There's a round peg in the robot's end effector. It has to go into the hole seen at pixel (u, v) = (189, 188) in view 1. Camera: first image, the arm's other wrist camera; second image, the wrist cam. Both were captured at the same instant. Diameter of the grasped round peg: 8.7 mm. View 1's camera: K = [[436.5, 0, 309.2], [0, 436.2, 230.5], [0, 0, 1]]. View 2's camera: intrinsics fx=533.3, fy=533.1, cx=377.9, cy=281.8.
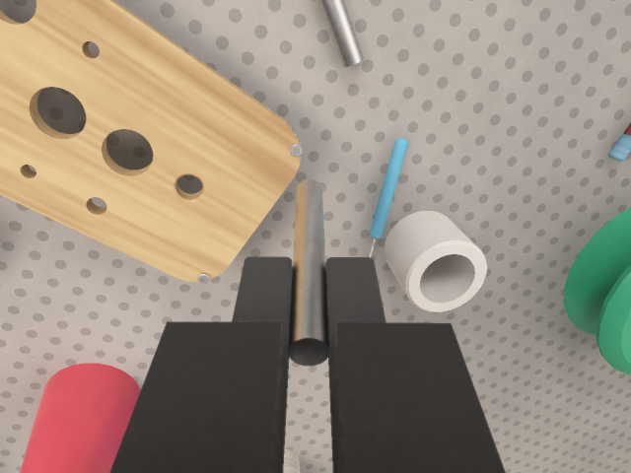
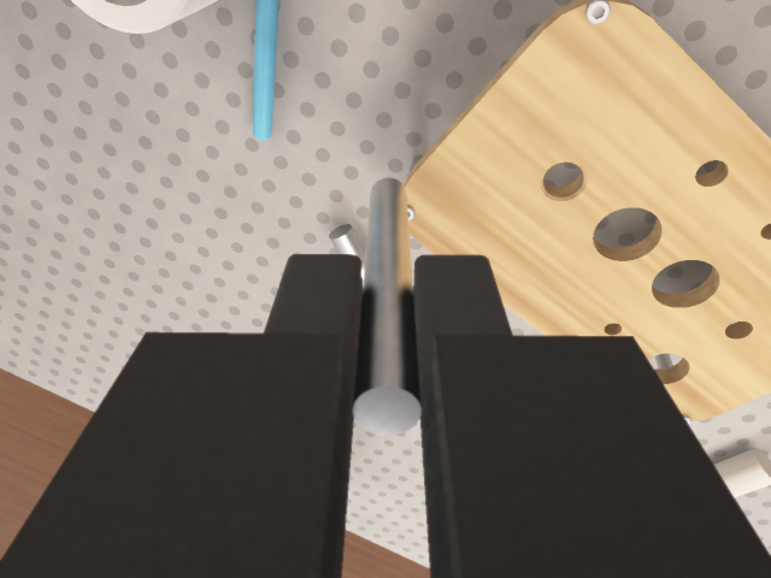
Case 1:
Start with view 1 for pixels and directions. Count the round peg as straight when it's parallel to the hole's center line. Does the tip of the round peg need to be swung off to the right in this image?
No.
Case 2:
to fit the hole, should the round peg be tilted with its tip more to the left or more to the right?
left
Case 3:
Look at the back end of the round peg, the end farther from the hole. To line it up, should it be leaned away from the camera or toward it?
Toward it
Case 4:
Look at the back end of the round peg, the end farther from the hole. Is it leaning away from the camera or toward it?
Away
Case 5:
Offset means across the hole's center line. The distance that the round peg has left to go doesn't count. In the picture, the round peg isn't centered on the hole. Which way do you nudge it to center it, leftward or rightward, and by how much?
Leftward, 41.3 mm
